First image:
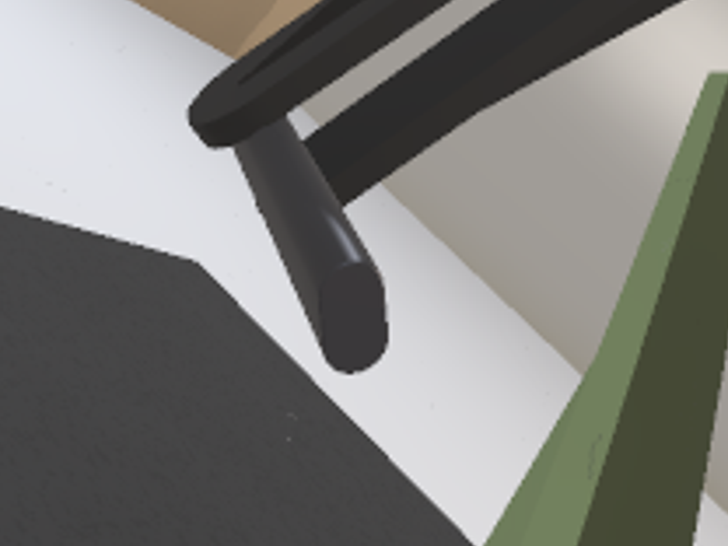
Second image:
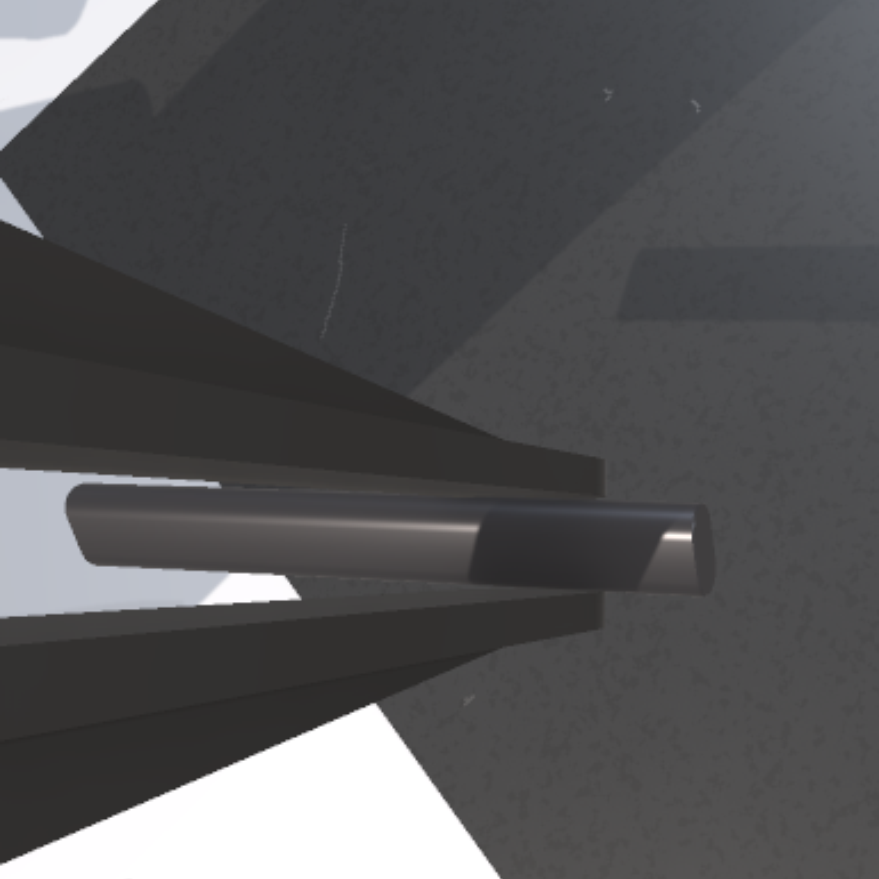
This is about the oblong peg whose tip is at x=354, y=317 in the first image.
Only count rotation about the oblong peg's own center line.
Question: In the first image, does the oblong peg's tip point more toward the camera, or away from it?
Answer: toward

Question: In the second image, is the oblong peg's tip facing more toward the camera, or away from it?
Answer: away

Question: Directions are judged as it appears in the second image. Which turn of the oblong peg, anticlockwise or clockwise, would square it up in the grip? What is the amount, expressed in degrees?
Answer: clockwise, 28 degrees

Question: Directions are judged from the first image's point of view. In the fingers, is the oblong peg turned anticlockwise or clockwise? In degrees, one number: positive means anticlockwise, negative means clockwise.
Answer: -28

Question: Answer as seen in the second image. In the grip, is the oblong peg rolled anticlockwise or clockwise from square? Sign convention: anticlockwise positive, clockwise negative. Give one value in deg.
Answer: +28
